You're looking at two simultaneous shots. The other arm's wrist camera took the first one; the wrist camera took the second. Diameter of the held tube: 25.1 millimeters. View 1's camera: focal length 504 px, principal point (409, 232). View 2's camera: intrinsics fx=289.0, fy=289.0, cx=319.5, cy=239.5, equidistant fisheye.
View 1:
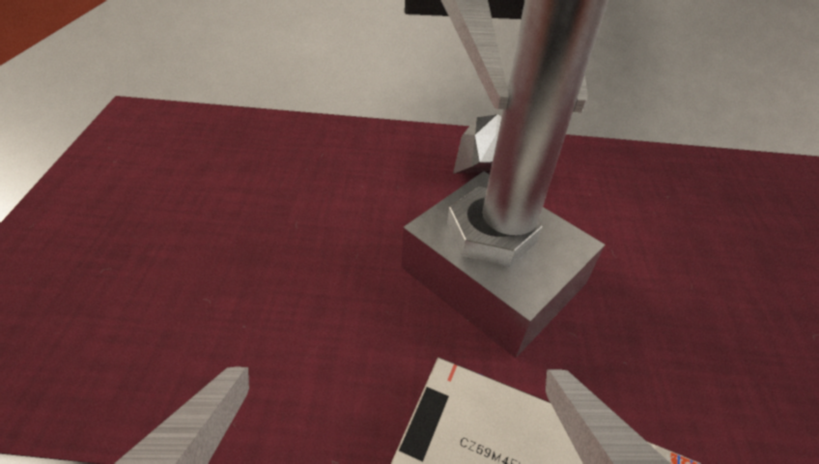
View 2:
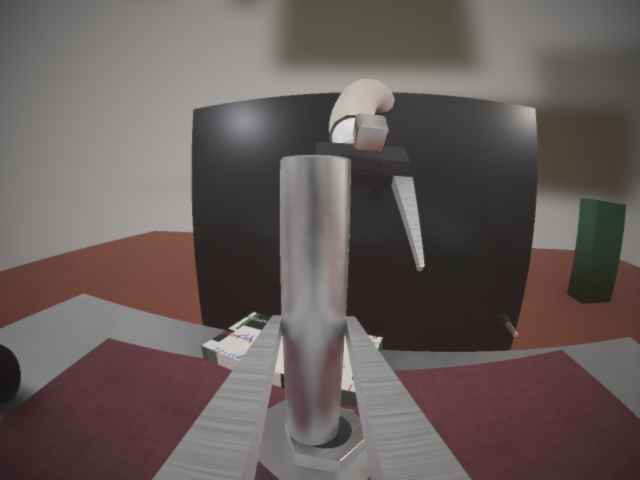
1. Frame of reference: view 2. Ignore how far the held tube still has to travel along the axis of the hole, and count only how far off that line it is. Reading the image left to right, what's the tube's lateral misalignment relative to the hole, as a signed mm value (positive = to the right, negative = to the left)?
-6.4 mm

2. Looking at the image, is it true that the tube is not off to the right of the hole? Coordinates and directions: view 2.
Yes

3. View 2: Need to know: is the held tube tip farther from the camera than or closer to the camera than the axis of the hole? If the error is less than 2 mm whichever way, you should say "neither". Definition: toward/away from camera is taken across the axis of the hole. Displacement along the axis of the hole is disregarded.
neither

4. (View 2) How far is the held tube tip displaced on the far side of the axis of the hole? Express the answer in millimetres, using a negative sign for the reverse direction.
0.4

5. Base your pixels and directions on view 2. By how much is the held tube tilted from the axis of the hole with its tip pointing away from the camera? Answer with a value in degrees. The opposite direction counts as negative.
0.0
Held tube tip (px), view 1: (510, 215)
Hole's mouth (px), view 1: (495, 216)
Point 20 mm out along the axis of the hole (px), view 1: (503, 182)
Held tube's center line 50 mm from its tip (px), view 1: (534, 121)
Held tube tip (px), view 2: (312, 426)
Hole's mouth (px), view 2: (325, 429)
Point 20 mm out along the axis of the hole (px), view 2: (326, 401)
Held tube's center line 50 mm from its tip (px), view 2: (313, 344)
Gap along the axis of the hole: 1.7 mm
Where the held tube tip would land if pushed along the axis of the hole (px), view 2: (312, 428)
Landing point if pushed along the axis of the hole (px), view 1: (509, 217)
